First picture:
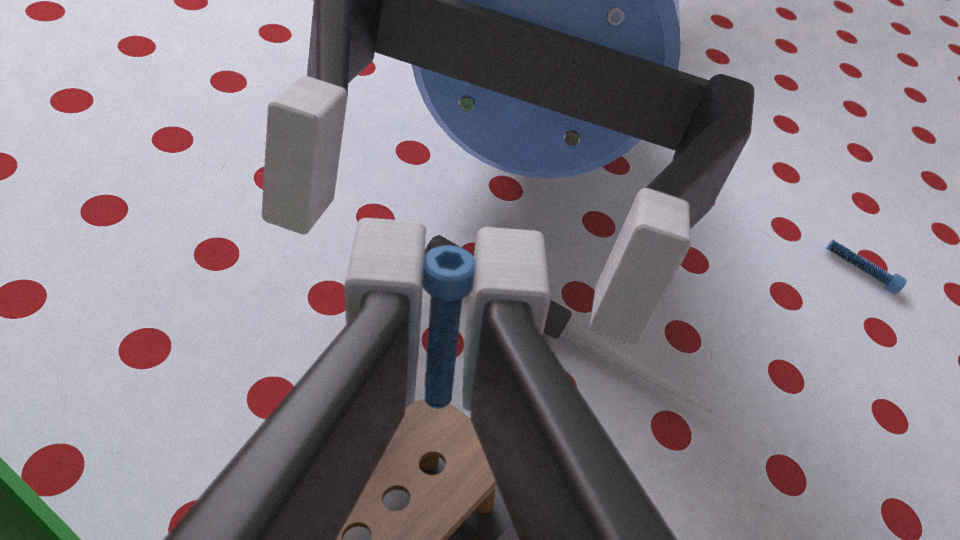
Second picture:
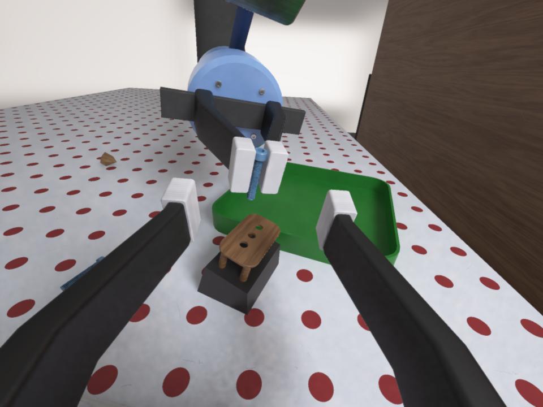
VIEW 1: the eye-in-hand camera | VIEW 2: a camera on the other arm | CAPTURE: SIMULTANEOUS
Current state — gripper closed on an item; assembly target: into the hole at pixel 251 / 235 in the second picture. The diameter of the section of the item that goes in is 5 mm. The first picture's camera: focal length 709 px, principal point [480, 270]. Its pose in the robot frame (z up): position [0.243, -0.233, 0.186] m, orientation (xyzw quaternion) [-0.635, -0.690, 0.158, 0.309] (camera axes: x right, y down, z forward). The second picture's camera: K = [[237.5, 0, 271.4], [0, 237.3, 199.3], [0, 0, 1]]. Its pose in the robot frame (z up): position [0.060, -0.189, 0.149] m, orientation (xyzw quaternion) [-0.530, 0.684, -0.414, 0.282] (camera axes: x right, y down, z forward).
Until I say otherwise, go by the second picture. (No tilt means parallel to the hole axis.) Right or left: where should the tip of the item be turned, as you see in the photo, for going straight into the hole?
left

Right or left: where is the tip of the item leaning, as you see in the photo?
right
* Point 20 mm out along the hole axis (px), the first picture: [391, 440]
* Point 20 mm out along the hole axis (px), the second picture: [258, 213]
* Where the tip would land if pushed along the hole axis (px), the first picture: [438, 498]
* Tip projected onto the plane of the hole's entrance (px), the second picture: [239, 235]
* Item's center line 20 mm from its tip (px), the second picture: [256, 169]
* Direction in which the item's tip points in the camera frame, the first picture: [-0.09, 0.74, 0.66]
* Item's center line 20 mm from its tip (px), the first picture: [444, 317]

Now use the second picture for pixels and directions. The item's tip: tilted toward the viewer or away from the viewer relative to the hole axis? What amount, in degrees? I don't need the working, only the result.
1 degree away

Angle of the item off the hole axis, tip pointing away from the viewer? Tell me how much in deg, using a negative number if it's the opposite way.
1
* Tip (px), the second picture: [250, 197]
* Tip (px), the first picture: [437, 398]
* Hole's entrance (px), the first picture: [396, 498]

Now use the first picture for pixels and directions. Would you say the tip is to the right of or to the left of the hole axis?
Right

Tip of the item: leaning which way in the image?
Left
